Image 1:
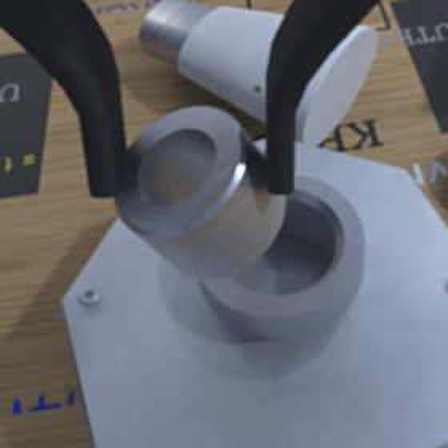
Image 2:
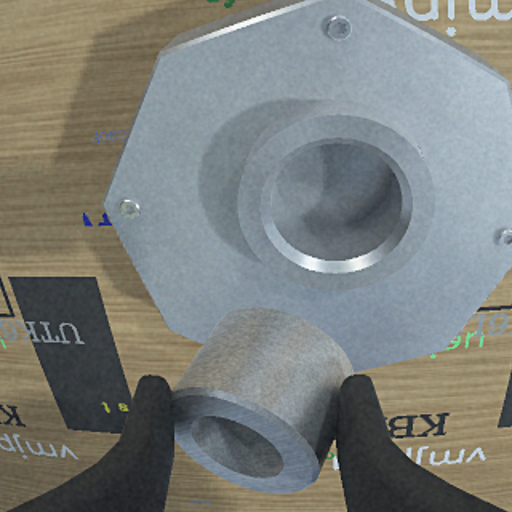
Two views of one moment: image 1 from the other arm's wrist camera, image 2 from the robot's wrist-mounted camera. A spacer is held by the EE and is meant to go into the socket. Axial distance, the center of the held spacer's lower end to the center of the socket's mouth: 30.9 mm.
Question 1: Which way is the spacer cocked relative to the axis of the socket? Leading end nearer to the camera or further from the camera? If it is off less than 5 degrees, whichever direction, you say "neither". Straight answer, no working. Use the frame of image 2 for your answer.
Nearer
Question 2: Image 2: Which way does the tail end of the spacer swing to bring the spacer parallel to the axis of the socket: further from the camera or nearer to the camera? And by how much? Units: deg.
Nearer, 6 degrees
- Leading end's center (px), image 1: (222, 214)
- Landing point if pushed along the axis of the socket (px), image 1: (238, 298)
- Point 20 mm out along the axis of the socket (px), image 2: (340, 262)
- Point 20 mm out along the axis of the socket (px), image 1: (271, 186)
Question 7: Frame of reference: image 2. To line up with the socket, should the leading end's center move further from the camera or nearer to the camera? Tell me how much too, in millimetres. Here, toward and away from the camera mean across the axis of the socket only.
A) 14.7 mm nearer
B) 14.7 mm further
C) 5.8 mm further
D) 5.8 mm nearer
A
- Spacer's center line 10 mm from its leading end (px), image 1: (199, 190)
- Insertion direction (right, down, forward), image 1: [0.07, 0.72, 0.69]
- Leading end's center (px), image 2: (281, 364)
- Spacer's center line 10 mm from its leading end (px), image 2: (259, 406)
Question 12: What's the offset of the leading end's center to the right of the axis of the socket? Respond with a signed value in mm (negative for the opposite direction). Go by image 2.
-10.0
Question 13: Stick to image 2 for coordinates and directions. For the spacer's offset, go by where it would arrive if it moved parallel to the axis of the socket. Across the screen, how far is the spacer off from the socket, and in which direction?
10.0 mm to the left
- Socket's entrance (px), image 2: (336, 209)
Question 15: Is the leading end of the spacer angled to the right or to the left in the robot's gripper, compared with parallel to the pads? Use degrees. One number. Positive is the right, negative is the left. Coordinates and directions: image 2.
+24
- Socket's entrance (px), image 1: (278, 239)
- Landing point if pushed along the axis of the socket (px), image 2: (289, 268)
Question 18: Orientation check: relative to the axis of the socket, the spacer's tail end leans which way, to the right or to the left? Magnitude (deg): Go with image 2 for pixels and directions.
Left, 19 degrees
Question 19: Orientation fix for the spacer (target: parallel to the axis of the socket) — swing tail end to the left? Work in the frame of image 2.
No
